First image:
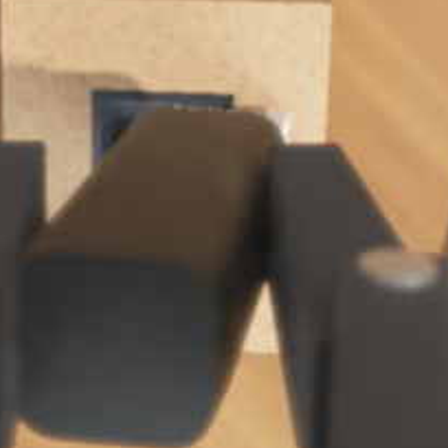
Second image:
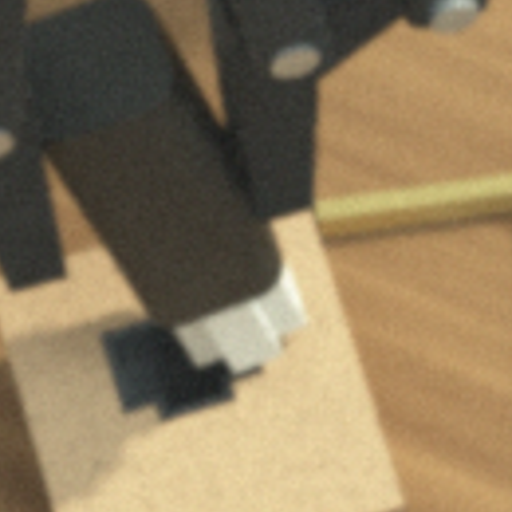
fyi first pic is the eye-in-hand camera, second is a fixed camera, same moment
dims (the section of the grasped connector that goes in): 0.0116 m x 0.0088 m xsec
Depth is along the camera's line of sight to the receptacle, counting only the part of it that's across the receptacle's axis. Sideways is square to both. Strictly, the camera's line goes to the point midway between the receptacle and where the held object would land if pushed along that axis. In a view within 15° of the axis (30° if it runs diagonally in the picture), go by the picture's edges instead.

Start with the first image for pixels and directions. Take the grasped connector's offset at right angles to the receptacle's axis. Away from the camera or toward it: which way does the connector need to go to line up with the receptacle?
away
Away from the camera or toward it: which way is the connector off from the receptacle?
toward
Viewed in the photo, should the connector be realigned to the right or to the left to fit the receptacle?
Left
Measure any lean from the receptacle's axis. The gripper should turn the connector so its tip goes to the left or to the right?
So the tip goes to the left.
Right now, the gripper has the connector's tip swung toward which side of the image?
Right
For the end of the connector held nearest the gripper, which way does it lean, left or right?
left
